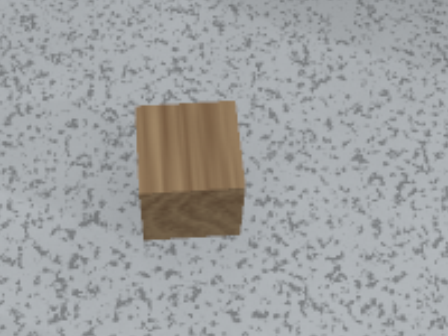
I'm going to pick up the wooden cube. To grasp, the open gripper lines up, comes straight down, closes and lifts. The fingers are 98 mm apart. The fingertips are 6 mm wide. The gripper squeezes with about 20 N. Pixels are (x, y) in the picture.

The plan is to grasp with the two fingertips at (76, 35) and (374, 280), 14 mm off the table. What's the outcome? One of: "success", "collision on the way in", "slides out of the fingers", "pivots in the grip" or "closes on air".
slides out of the fingers
